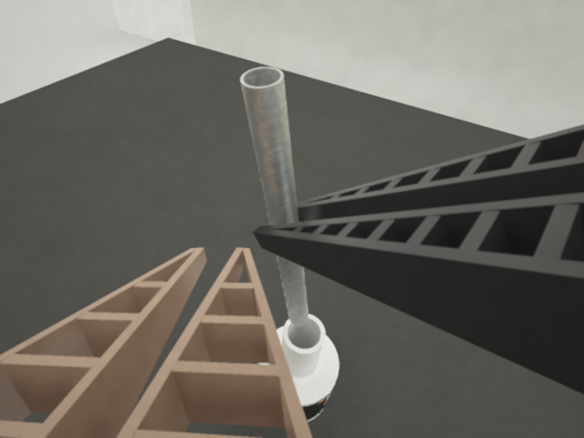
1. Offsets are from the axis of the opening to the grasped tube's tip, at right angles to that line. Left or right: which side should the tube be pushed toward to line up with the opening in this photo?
right
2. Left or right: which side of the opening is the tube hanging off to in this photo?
left
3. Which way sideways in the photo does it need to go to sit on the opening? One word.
right
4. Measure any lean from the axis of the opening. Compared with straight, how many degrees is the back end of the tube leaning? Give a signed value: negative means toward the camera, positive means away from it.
-5°
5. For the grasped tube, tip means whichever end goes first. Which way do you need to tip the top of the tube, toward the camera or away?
away
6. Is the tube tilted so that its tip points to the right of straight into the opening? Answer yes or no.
yes
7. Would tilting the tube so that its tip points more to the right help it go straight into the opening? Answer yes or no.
no
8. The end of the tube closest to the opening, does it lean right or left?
It leans right.
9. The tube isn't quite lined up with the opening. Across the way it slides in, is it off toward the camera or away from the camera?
away
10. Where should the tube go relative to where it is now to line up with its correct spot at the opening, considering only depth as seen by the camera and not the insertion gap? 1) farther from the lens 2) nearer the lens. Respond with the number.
2
